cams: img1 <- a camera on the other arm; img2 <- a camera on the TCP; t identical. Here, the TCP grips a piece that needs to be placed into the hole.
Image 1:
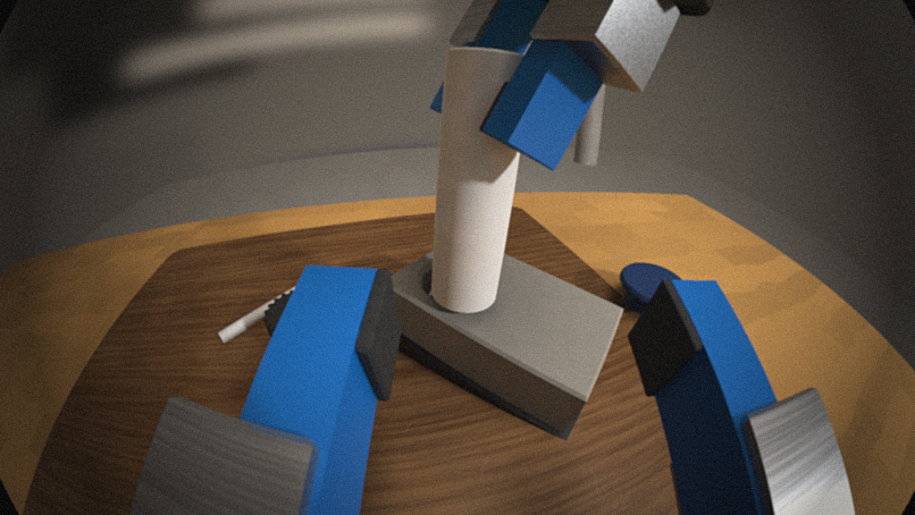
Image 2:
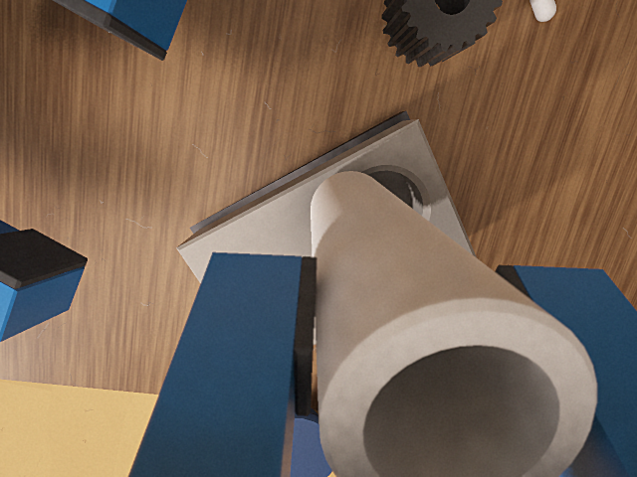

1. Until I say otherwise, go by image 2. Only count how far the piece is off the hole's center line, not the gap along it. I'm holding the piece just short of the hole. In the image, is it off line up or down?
up
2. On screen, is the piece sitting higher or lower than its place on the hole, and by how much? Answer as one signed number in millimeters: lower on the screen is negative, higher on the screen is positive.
+1.2 mm
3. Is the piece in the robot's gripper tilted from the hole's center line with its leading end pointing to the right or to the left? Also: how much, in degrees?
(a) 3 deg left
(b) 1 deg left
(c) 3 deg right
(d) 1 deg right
a
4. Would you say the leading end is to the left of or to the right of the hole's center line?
left
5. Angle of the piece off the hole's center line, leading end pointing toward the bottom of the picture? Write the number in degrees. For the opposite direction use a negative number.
0
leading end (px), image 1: [463, 291]
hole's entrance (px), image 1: [453, 279]
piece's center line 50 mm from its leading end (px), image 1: [478, 162]
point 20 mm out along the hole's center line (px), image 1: [457, 237]
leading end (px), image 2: [349, 210]
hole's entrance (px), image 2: [384, 212]
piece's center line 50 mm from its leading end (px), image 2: [381, 273]
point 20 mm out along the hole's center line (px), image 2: [396, 228]
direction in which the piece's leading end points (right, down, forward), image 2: [-0.03, -0.30, 0.95]
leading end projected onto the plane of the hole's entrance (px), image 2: [348, 208]
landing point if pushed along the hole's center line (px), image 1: [463, 297]
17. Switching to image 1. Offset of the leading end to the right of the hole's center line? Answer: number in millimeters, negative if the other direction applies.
4.8
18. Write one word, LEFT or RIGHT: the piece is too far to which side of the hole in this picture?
RIGHT
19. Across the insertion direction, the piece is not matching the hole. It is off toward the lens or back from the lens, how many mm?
Toward the lens, 10.6 mm.
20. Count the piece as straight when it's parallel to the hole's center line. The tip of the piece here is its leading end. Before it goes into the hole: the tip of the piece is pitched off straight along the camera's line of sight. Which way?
Toward the lens
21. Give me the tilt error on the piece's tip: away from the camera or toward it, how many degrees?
Toward the camera, 2°
